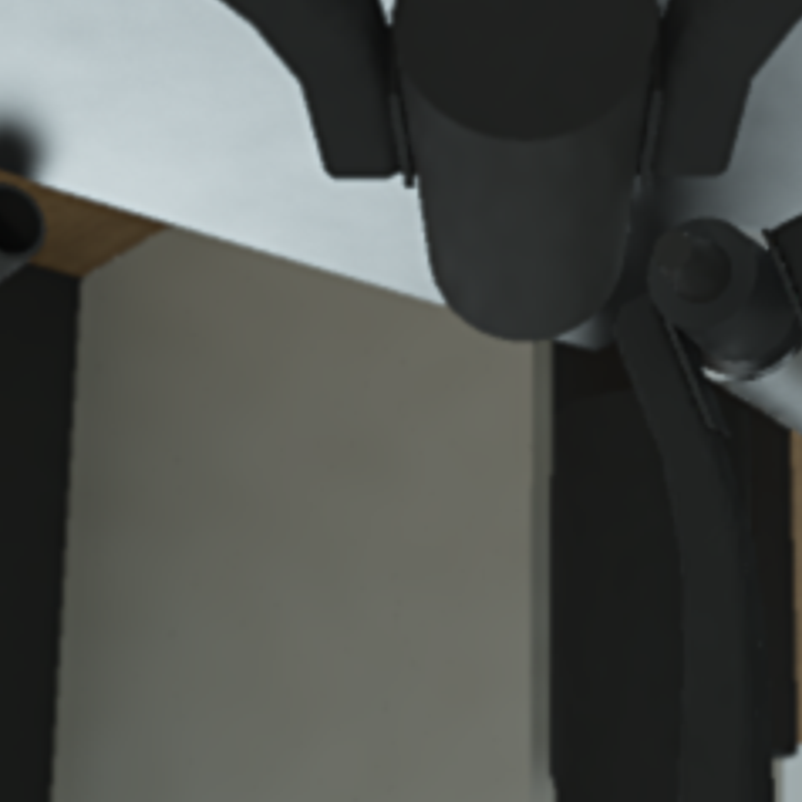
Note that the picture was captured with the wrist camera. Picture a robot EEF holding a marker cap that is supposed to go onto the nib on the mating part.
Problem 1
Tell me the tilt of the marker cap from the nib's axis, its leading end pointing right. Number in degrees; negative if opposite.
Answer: -21

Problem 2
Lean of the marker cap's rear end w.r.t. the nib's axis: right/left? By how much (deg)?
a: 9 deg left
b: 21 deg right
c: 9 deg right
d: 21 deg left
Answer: b

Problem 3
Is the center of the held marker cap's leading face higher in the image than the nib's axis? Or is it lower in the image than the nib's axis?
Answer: lower

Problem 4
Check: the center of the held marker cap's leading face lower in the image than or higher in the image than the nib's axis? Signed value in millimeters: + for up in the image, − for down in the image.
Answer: -6.4

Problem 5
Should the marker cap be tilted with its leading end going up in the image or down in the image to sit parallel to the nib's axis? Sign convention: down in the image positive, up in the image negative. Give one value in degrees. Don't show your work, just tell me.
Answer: -4

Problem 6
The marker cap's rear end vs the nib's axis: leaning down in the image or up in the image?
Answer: up

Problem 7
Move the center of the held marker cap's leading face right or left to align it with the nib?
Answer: right

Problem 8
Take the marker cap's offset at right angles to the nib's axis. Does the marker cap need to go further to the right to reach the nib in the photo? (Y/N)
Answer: Y

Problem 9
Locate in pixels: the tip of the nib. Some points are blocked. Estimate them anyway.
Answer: (672, 249)

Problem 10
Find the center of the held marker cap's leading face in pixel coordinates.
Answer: (525, 248)

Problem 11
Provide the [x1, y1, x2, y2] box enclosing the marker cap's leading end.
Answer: [427, 154, 624, 343]

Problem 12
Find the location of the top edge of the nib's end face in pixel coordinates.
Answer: (672, 230)

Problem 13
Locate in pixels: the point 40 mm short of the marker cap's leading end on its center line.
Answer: (525, 52)

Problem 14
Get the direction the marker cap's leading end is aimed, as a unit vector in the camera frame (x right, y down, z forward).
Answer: [0.03, 0.15, 0.99]

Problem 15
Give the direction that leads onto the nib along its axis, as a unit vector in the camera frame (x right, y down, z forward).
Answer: [0.40, 0.07, 0.92]

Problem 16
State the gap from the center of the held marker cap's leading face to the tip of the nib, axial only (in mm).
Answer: 29.2 mm

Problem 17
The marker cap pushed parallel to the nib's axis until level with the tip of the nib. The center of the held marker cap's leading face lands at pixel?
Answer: (631, 316)
